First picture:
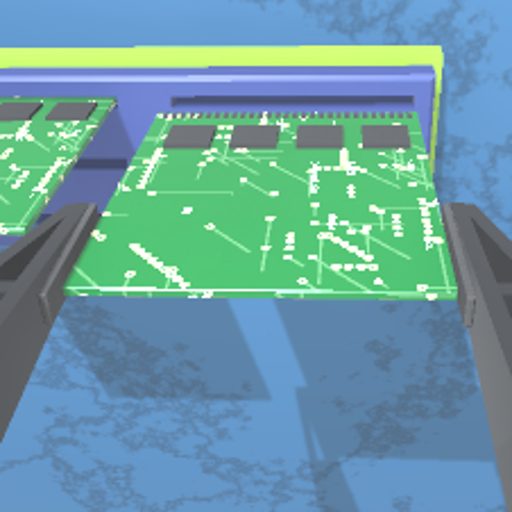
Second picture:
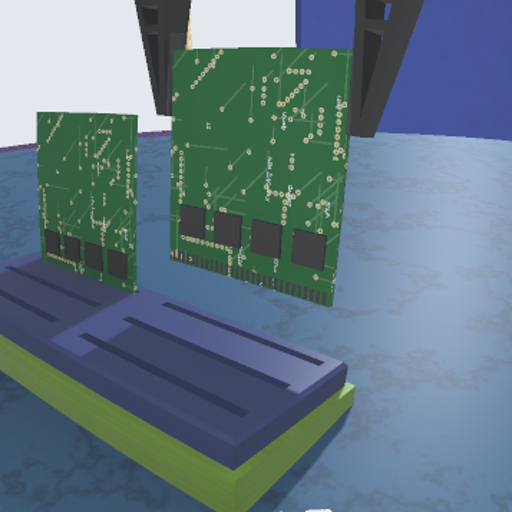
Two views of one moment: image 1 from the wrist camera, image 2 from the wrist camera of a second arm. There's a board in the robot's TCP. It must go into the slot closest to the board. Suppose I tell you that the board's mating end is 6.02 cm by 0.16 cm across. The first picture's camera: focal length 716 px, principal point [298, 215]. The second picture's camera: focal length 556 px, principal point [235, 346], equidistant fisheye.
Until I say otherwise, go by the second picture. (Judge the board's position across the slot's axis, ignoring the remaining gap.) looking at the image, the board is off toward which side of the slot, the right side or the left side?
the right side
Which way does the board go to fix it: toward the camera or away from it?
Toward the camera, 2.6 mm.
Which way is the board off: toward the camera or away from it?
Away from the camera, 2.6 mm.
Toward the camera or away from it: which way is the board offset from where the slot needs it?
Away
